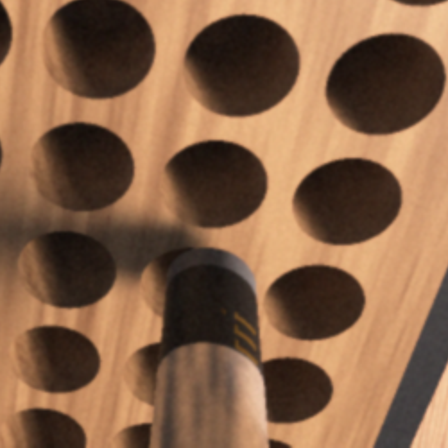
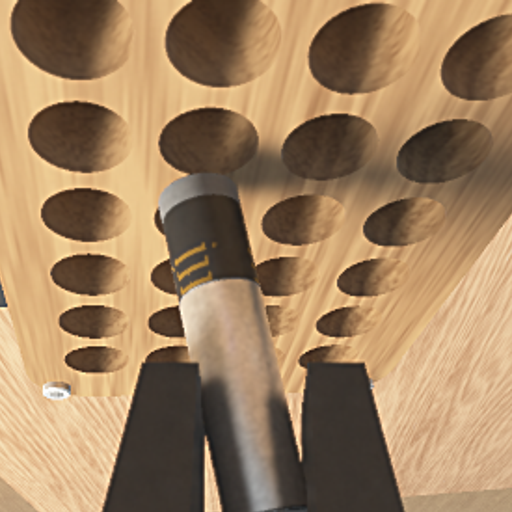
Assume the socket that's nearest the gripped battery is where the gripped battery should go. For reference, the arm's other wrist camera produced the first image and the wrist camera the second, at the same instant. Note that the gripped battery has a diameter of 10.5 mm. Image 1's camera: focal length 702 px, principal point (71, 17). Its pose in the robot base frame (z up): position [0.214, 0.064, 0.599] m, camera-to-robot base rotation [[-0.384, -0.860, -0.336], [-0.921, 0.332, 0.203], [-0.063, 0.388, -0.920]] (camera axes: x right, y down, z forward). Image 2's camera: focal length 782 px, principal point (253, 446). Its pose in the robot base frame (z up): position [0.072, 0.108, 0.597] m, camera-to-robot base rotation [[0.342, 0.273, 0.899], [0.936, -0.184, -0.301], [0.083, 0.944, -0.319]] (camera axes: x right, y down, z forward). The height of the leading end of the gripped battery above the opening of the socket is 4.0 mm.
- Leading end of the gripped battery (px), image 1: (210, 282)
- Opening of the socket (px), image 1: (190, 287)
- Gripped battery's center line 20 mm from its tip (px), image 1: (209, 426)
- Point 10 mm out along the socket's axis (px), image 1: (198, 351)
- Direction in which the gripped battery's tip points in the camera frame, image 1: [0.19, -0.32, 0.93]
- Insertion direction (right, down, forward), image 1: [0.06, -0.39, 0.92]
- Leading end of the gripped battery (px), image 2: (197, 194)
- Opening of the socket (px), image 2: (208, 144)
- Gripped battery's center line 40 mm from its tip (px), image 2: (261, 487)
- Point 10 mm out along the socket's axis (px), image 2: (214, 210)
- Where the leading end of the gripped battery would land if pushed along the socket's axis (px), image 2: (195, 169)
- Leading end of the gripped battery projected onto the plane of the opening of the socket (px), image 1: (206, 258)
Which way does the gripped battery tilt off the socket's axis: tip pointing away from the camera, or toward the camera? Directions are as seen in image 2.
Toward
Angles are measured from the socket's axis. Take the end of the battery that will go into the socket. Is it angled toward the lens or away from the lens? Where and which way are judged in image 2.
Toward the lens
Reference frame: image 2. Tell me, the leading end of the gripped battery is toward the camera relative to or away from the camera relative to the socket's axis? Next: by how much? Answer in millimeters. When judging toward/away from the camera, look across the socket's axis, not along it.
Away, 4.7 mm
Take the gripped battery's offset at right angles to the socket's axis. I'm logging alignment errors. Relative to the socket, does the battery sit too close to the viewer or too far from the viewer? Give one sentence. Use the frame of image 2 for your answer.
It sits too far from the viewer.
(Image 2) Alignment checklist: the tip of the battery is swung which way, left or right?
left
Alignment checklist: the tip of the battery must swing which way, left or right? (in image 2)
right
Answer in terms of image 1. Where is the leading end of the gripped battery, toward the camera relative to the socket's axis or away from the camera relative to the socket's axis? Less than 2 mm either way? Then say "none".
Toward
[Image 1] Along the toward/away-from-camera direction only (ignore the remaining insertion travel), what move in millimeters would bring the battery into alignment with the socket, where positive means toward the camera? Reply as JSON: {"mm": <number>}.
{"mm": -4.4}
